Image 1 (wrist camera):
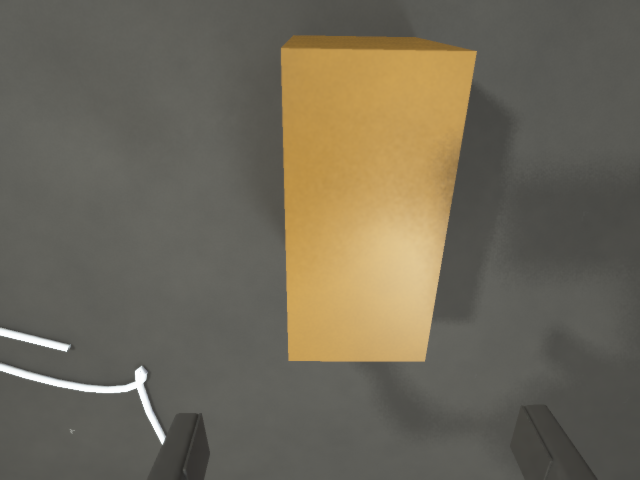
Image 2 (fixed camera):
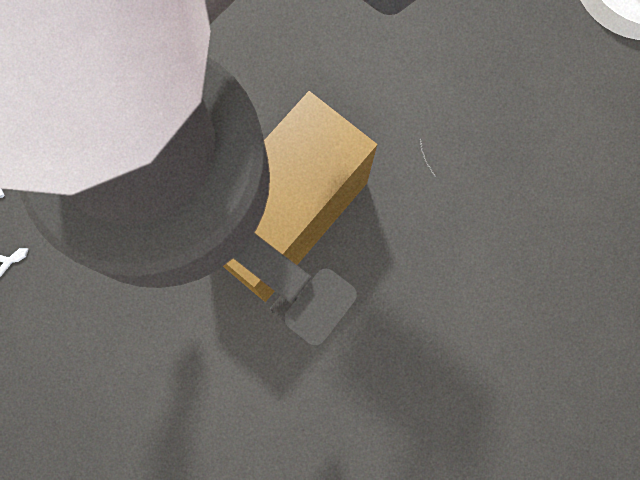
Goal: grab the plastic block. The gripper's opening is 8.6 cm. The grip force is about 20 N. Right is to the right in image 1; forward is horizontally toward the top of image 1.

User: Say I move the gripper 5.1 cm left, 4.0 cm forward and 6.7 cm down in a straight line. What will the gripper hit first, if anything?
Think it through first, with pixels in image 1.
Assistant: Path of the gripper's tip: [360, 429] to [211, 204]
Height above the table: 9.9 cm to 3.2 cm
After 4.1 cm, a finger hits the plastic block at [420, 289].
Answer: The plastic block
